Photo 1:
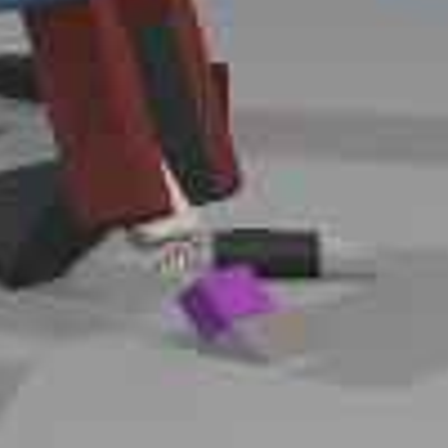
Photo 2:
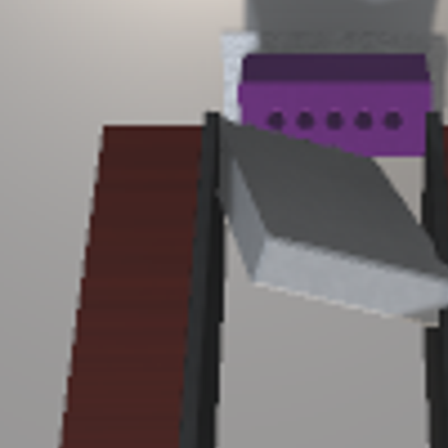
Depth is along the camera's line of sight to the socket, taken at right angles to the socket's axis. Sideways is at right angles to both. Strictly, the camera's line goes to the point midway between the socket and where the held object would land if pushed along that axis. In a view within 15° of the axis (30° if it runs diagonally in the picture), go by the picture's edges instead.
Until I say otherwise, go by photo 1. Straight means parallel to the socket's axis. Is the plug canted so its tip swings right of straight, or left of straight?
Left

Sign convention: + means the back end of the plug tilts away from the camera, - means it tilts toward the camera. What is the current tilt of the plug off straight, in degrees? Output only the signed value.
+9

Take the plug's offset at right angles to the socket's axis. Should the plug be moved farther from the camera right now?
Yes

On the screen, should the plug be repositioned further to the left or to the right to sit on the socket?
It should be repositioned further to the right.
